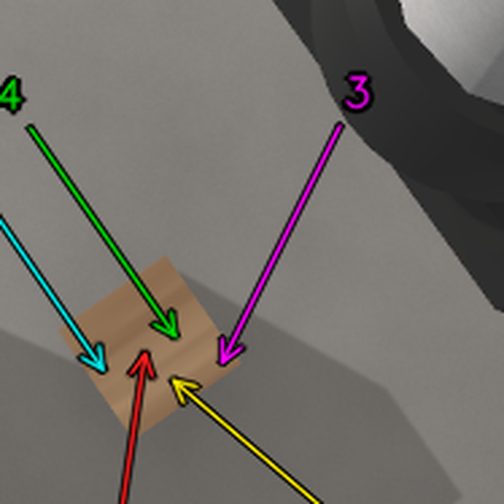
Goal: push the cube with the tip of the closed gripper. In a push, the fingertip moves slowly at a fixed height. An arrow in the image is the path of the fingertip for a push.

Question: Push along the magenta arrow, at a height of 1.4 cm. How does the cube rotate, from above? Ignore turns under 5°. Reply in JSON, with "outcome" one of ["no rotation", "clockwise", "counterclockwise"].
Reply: {"outcome": "clockwise"}
